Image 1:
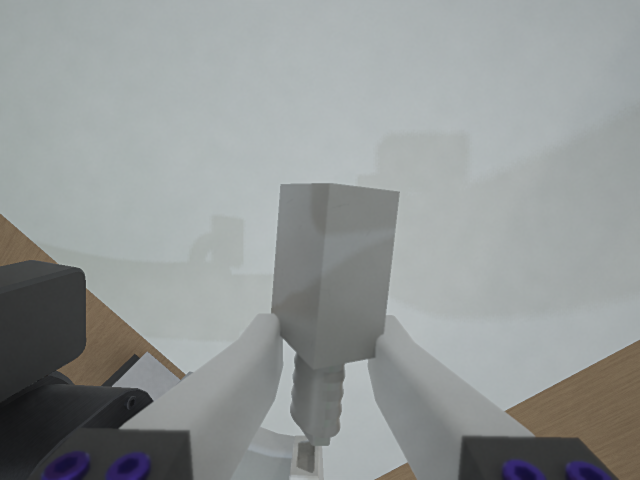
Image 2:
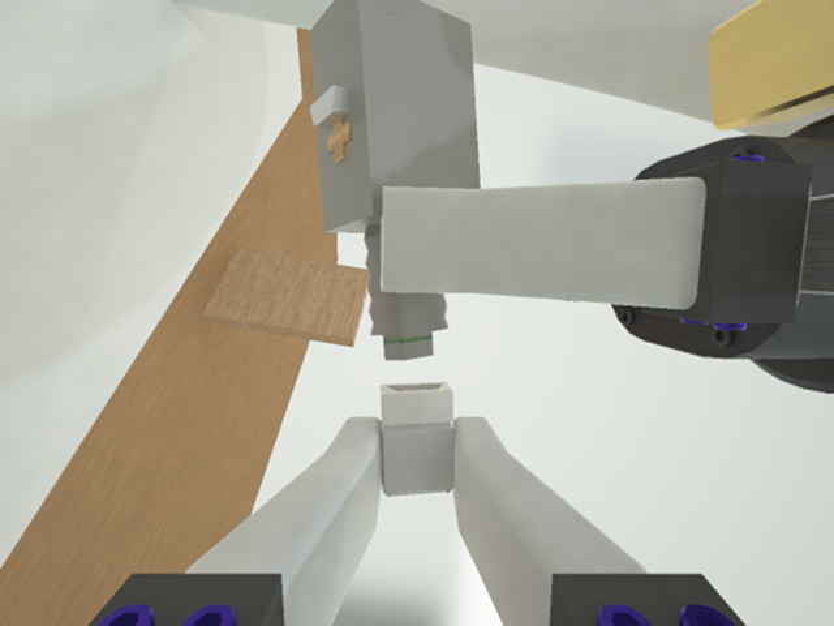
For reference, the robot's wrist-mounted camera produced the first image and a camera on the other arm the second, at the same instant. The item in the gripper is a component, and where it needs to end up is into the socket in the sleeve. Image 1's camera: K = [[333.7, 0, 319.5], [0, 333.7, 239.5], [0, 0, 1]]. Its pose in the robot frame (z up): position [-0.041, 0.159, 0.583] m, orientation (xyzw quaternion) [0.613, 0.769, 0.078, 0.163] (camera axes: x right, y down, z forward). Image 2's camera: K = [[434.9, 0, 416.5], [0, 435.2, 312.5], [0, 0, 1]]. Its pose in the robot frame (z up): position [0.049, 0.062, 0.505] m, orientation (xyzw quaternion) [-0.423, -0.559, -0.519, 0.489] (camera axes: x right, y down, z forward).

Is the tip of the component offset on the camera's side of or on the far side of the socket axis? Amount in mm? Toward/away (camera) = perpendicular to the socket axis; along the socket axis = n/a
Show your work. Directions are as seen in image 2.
Image 2: tip at (412, 357), socket at (415, 387)
Image 1: tip at (312, 434), socket at (306, 454)
Let g be the gap along the axis, d the offset away from image 2's camera, and s the offset to the right in image 2
s ≈ -0.7 mm
In image 2 it looks 6.7 mm out along the axis: 0.97 g + 0.25 d = 6.7
In image 1 it looks 1.8 mm across the axis (right is positive): 0.99 d - 0.16 s = 1.8
Solving: g = 6.5 mm, d = 1.7 mm
Answer: Far side, 1.7 mm
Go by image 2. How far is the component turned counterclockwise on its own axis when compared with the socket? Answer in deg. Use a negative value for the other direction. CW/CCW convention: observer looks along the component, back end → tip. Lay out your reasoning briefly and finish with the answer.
Across its tip, its midline runs from (391, 361) to (432, 353)
Matched to the socket, that would run from (386, 359) to (437, 355)
So it's rolled about 30° counterclockwise
Answer: 30
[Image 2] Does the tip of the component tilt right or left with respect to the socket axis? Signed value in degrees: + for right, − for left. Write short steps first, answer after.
Tip at (412, 357)
50 mm back along its center line: (398, 136)
If it were straight, that would be at (409, 132)
The difference has a component of 12.2 px left
At about 4.49 px/mm, that's 12.2 / 4.49 = 2.7 mm
Its back end leans asin(2.7 / 50) = 3° that way, so its tip points right
Answer: 3
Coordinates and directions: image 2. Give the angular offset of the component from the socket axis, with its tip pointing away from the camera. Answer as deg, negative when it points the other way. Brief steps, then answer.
If it were straight, the component would be seen about 79° from end-on
It's seen about 82° from end-on
Its back end leans 82 - 79 = 3° away from the camera, so its tip points towards the camera
Answer: -3
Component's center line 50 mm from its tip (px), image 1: (327, 272)
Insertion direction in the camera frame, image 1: [-0.03, 0.99, 0.15]
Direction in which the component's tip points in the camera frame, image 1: [-0.09, 0.99, 0.11]
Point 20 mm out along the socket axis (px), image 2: (414, 299)
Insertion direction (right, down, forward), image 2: [0.01, 1.00, 0.09]
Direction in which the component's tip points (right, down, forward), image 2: [0.07, 1.00, 0.04]
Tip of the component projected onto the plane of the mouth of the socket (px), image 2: (412, 385)
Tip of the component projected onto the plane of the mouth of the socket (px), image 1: (312, 453)
